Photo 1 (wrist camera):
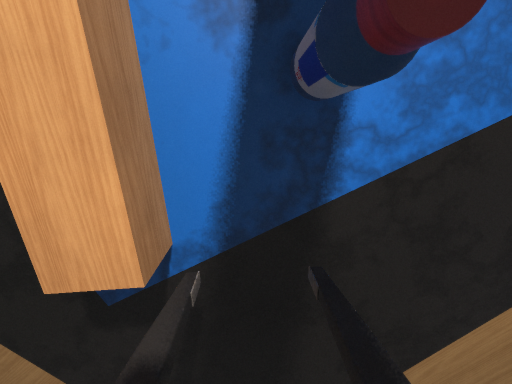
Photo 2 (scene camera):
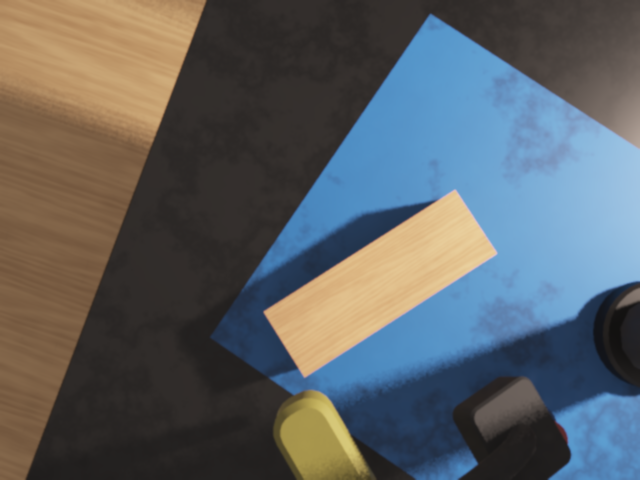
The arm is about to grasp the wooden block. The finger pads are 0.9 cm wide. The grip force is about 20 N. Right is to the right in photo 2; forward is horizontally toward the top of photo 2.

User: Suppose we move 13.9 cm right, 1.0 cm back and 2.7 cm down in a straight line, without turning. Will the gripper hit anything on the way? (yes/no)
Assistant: yes
